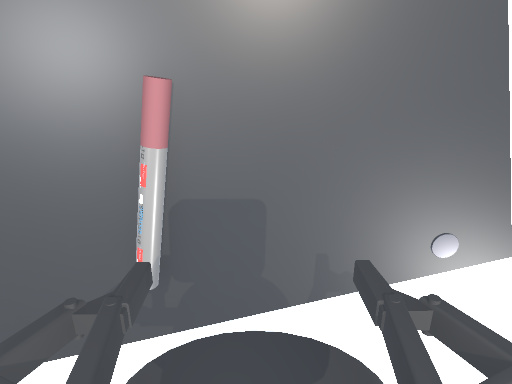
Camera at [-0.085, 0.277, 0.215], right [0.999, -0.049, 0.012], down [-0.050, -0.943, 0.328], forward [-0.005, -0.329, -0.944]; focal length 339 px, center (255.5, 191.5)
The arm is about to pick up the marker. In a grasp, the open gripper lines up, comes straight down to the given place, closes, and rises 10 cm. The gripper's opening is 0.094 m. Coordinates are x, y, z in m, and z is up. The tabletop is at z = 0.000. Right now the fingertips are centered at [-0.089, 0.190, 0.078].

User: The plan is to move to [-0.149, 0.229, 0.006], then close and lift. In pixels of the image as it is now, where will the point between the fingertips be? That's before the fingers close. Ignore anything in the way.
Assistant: [154, 160]

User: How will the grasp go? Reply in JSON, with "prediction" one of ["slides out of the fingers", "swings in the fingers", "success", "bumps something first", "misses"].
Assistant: {"prediction": "success"}
